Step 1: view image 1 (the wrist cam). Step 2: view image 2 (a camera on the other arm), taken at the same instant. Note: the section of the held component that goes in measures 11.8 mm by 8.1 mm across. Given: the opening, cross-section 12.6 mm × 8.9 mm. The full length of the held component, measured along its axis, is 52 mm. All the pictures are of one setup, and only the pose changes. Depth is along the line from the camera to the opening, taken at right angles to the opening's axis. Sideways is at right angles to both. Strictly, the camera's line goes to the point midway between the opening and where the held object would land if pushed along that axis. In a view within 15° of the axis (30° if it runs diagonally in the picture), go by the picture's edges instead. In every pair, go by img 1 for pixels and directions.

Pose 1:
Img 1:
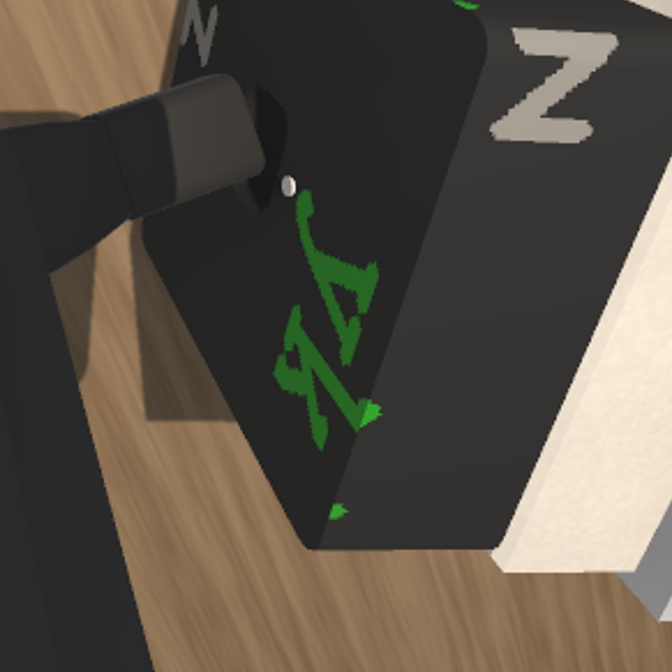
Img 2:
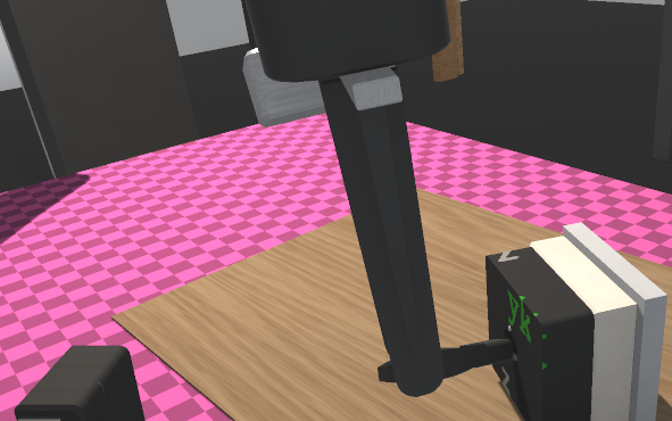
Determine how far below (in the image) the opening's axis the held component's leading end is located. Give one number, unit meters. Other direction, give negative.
-0.003
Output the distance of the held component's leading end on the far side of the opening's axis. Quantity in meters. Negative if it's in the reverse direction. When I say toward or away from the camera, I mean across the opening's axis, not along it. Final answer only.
0.001
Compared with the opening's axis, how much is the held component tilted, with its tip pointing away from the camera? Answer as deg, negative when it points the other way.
4
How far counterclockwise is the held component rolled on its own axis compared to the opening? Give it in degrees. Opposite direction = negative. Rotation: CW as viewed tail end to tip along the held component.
29
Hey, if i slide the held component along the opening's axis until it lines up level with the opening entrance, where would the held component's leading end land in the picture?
[252, 123]

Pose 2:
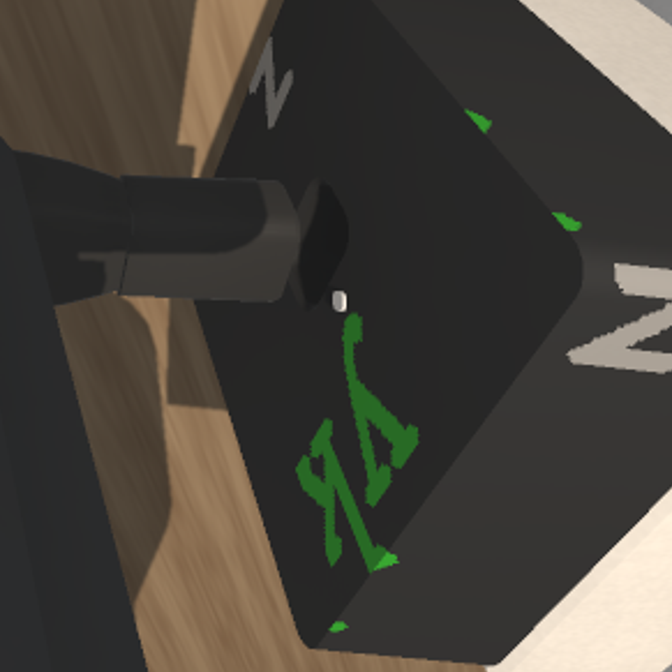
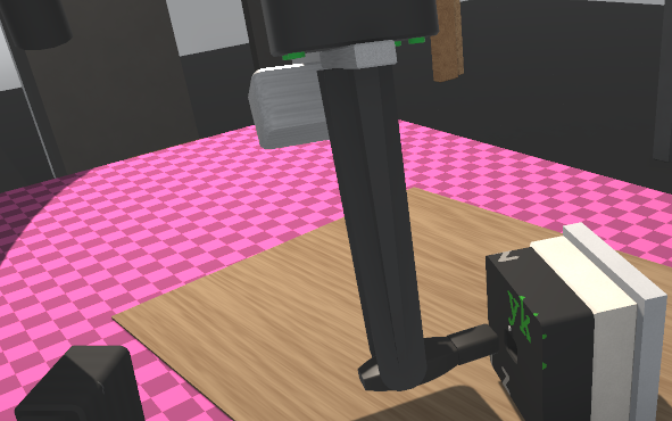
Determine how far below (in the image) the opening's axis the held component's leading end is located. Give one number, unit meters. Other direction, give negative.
0.000
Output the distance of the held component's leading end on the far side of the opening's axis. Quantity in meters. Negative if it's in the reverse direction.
-0.005
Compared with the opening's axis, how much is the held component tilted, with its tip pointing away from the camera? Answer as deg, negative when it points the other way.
-5
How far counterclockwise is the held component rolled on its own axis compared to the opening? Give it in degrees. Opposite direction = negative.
-1
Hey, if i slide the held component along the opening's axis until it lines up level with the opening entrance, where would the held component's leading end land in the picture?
[335, 247]

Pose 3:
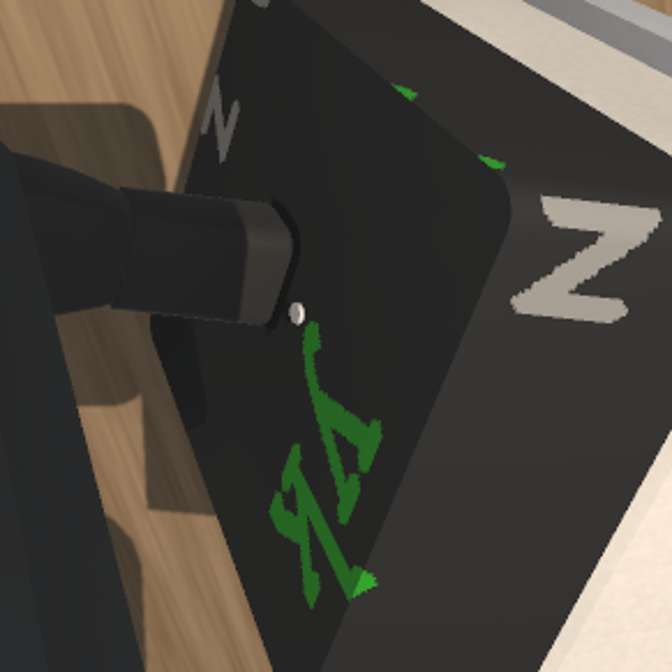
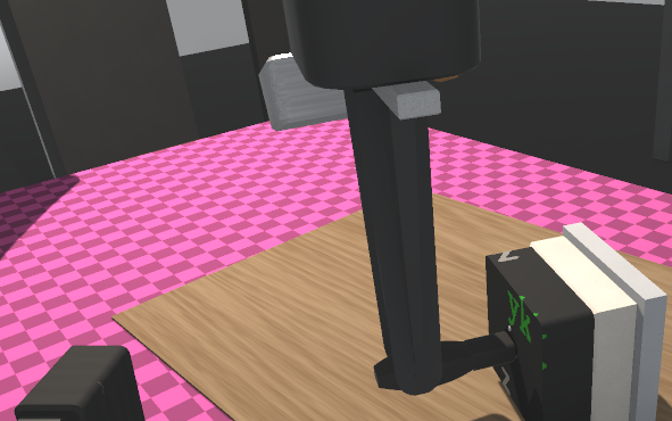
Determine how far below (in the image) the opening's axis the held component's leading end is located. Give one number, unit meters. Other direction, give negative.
0.000
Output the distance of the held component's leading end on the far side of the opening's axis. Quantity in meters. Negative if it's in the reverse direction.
0.000
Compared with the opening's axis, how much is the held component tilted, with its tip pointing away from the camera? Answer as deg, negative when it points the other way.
0
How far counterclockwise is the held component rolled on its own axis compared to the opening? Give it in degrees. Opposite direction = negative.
0
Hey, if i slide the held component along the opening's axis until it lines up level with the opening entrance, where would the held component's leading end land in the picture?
[268, 264]

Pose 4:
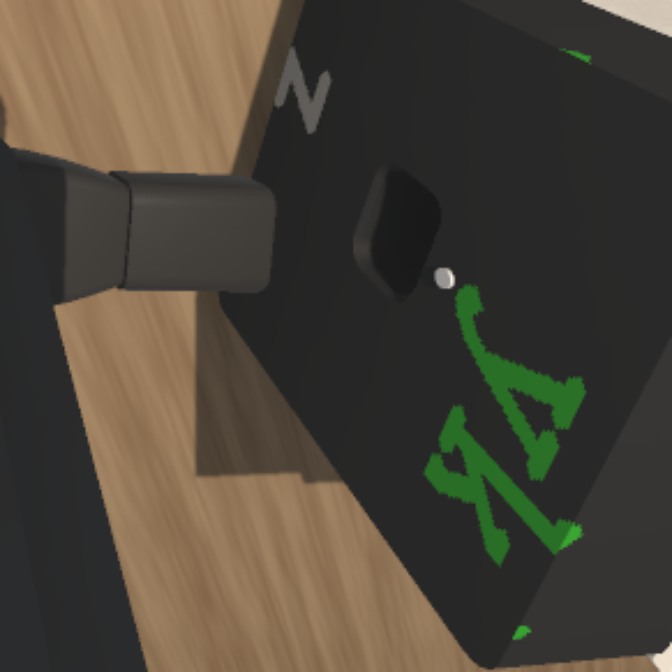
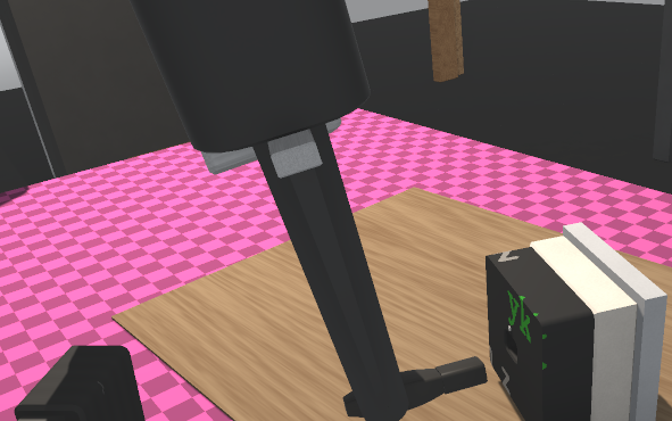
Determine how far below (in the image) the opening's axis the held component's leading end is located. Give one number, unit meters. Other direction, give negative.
0.000
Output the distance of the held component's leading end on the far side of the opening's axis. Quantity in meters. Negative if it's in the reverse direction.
0.006
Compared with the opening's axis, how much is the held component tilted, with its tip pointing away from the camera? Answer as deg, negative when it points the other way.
-2
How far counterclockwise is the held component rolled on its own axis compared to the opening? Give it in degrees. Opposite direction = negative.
17
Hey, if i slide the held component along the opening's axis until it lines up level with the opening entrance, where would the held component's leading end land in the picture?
[356, 234]

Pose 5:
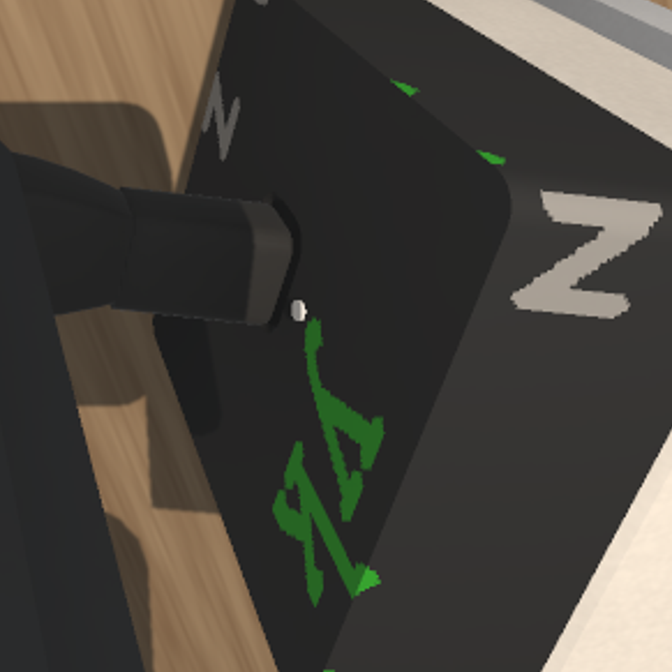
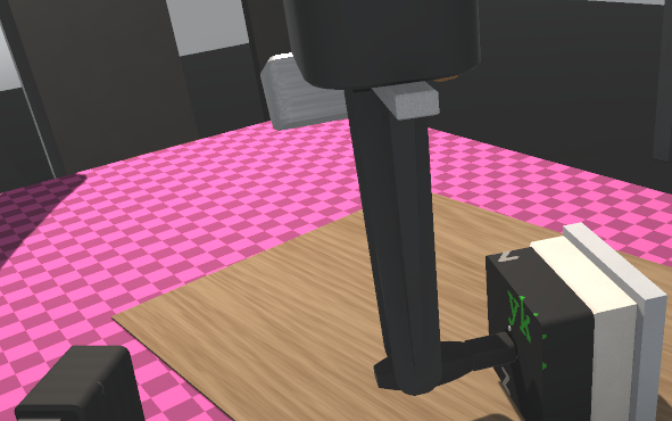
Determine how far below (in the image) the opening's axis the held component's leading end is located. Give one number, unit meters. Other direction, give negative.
0.000
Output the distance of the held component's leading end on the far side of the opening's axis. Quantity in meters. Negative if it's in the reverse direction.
0.000
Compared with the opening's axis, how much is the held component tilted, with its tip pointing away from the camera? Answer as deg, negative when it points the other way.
0
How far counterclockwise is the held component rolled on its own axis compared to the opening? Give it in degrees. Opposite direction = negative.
0
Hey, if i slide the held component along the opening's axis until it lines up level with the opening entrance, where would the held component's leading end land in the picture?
[268, 264]

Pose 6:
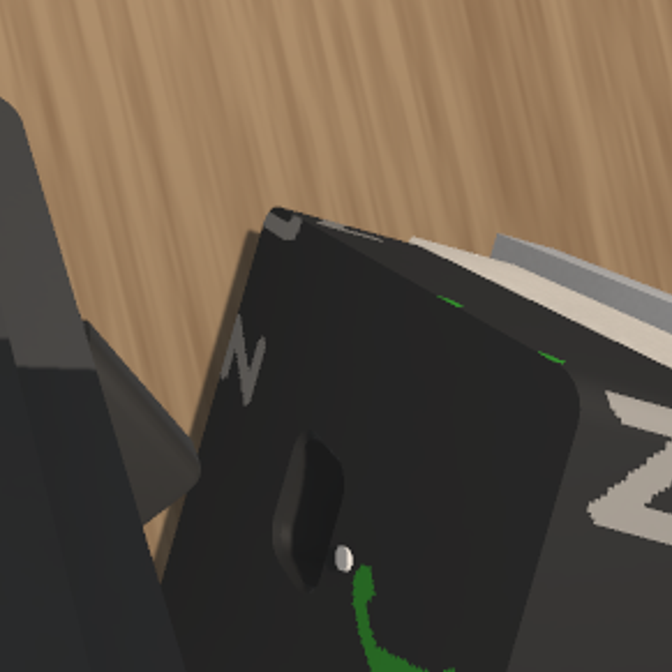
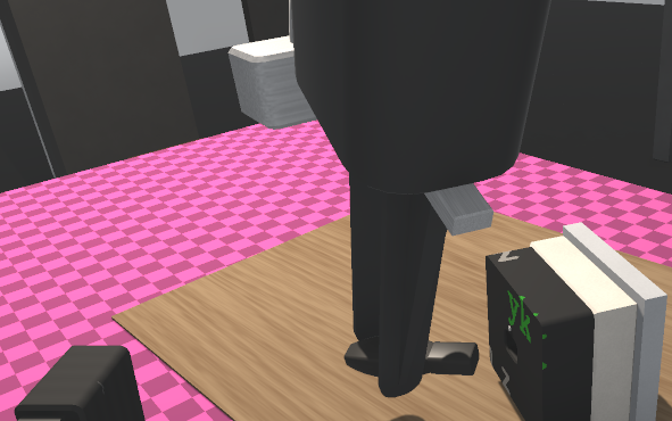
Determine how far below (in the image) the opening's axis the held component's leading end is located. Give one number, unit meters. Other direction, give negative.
0.002
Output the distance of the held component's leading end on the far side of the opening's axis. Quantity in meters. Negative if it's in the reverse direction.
0.001
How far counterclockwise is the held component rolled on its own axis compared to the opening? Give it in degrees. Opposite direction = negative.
-5
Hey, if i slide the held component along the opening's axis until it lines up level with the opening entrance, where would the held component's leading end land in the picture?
[297, 529]
